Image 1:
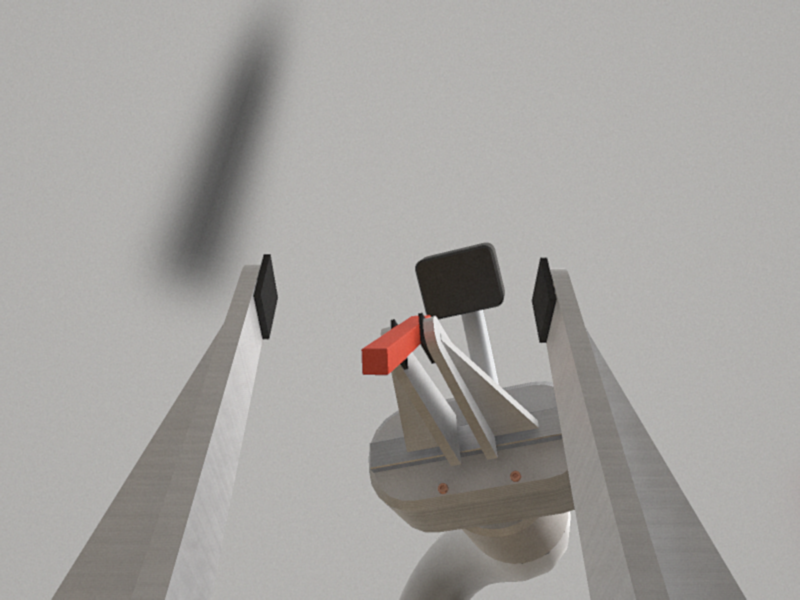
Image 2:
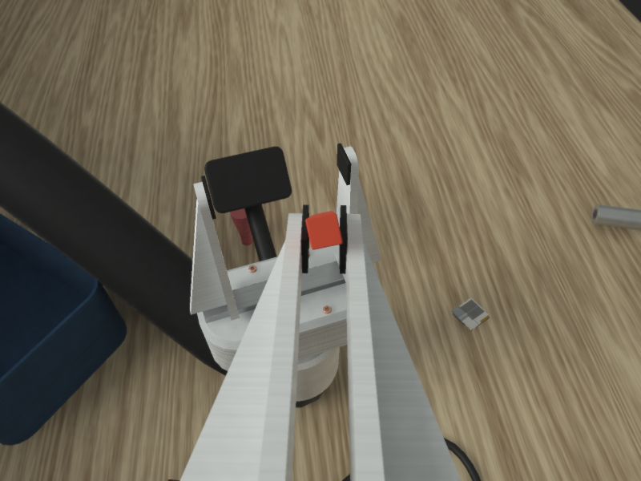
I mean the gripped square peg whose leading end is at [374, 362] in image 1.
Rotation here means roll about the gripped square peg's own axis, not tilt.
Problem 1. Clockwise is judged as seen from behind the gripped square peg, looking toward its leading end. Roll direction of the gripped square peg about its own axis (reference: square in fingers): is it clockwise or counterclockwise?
counterclockwise

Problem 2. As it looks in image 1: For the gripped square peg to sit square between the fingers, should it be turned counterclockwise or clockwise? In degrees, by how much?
counterclockwise, 12 degrees
